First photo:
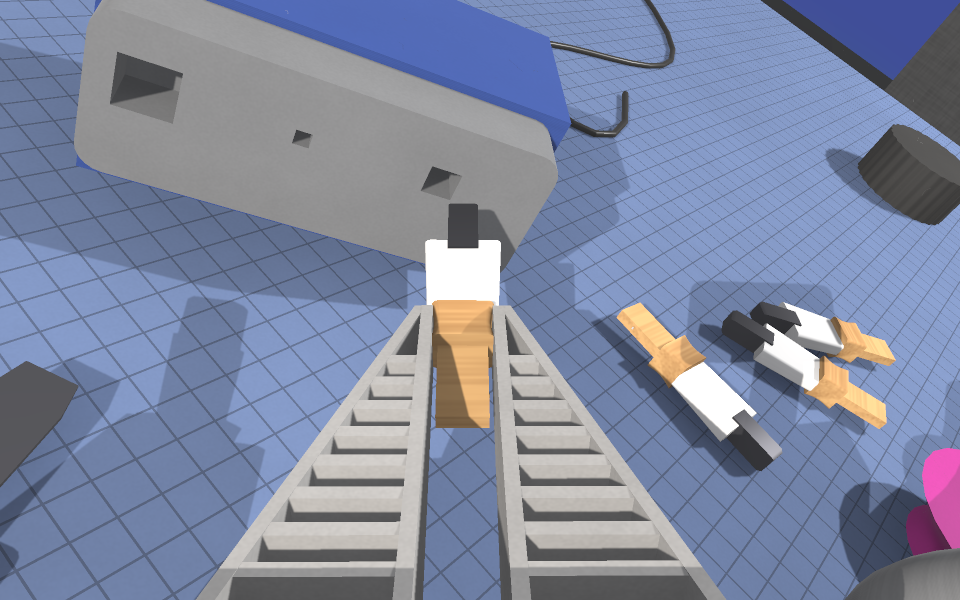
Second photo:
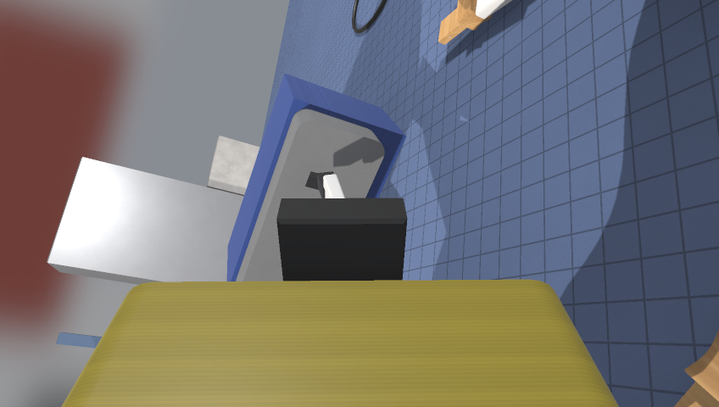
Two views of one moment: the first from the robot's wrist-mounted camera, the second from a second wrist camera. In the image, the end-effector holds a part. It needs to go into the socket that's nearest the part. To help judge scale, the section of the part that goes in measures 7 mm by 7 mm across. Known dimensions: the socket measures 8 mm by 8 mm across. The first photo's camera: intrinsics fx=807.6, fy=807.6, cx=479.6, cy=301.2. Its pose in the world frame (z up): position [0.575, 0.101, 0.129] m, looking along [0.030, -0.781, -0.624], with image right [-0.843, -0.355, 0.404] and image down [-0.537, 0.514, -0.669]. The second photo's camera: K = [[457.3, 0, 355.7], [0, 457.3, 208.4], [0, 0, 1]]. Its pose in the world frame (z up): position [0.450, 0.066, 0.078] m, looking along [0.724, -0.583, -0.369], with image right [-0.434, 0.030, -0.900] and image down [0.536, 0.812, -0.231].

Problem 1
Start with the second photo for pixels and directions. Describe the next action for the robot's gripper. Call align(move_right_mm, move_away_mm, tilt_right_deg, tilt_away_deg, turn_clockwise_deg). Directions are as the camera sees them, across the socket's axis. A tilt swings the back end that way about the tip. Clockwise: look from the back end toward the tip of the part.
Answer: align(-4.3, 4.1, 0, -3, 23)
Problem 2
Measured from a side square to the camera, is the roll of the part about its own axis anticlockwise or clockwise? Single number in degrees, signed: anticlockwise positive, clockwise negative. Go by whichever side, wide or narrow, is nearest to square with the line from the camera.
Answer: -16
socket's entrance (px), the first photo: (441, 183)
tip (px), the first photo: (463, 212)
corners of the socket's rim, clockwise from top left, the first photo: (432, 166), (462, 176), (450, 200), (420, 190)
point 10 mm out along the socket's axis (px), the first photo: (442, 208)
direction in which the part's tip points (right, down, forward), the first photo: [-0.01, -0.71, 0.70]
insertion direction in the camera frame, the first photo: [-0.06, -0.70, 0.71]
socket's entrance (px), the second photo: (316, 181)
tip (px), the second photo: (324, 178)
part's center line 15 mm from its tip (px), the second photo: (331, 194)
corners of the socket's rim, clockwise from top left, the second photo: (310, 171), (327, 175), (321, 190), (304, 186)
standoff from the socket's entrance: 0.8 cm
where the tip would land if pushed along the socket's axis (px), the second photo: (322, 170)
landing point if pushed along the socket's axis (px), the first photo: (461, 193)
